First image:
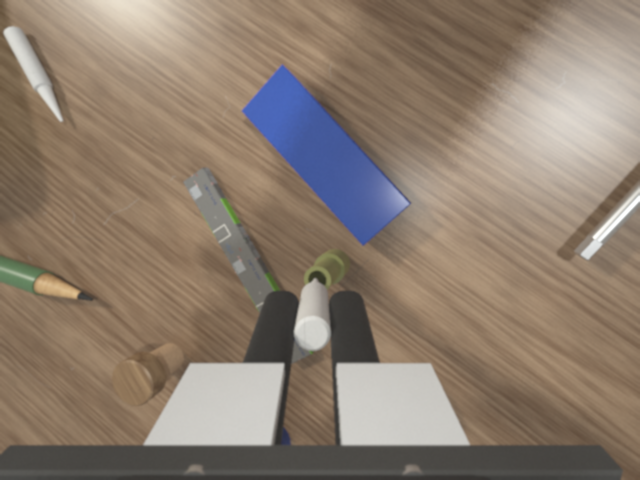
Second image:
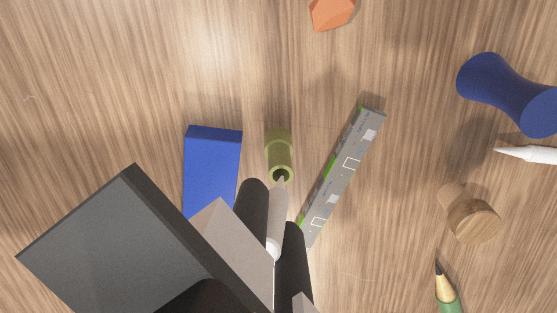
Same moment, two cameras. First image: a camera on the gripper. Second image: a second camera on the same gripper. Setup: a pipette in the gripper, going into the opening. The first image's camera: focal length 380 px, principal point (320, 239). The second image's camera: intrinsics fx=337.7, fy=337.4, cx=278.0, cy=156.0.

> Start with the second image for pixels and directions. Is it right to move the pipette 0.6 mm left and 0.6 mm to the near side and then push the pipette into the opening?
No. Tilt the pipette's back end 7° right and 12° to the far side, pivoting on its tip. Then make that move, and slide it straight in.
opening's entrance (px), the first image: (317, 279)
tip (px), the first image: (315, 280)
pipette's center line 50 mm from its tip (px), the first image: (313, 314)
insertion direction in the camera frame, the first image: [0.24, -0.13, 0.96]
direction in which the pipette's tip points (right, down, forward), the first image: [0.00, -0.14, 0.99]
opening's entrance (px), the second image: (280, 175)
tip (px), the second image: (282, 176)
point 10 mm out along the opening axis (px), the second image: (281, 186)
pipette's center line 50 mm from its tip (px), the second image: (271, 224)
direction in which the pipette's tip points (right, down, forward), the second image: [0.10, -0.33, 0.94]
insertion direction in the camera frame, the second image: [-0.05, -0.51, 0.86]
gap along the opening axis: 0.4 mm
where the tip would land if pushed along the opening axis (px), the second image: (282, 176)
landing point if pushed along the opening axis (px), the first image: (315, 280)
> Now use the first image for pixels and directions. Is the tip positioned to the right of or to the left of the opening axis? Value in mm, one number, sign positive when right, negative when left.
-0.8
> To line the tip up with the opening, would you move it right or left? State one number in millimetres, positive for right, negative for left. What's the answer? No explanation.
0.8
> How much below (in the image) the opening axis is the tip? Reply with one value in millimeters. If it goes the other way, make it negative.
0.1
